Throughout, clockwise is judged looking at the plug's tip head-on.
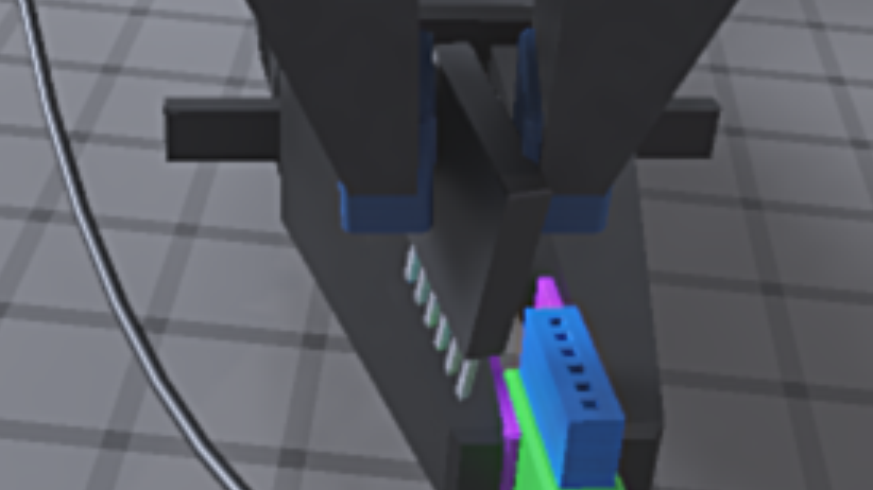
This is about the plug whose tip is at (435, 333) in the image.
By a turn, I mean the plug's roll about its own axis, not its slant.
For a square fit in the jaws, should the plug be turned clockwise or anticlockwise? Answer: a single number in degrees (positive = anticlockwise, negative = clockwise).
+19

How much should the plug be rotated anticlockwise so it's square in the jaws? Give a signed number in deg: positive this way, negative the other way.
+19
